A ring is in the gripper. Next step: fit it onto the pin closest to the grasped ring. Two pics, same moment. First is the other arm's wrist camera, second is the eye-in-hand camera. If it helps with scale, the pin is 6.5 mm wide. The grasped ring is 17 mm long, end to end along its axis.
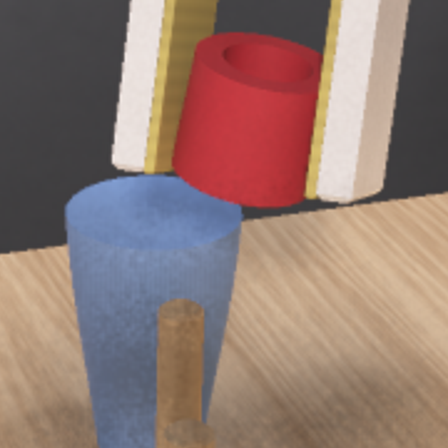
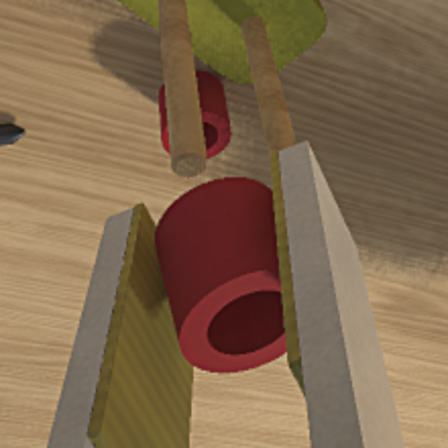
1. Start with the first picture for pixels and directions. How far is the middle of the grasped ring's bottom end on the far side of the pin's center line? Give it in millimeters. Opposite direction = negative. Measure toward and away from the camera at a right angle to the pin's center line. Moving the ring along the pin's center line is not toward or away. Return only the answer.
4.7

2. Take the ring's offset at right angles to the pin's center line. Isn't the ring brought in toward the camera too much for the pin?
No

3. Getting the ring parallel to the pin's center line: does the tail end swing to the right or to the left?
left

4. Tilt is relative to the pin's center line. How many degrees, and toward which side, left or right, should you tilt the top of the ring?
10 degrees, left

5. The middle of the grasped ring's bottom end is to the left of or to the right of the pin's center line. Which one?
right

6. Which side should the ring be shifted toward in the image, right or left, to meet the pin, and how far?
Left, 7.7 mm
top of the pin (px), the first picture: (181, 307)
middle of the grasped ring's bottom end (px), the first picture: (241, 174)
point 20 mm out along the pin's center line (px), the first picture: (184, 178)
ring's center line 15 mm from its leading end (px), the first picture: (264, 76)
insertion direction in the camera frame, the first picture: [0.04, 0.90, 0.42]
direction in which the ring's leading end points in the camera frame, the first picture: [-0.13, 0.88, 0.47]
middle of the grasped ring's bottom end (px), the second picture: (218, 225)
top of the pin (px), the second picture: (189, 167)
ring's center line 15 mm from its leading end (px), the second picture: (247, 309)
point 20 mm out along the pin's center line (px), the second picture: (200, 268)
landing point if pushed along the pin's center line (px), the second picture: (205, 132)
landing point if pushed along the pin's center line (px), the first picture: (236, 293)
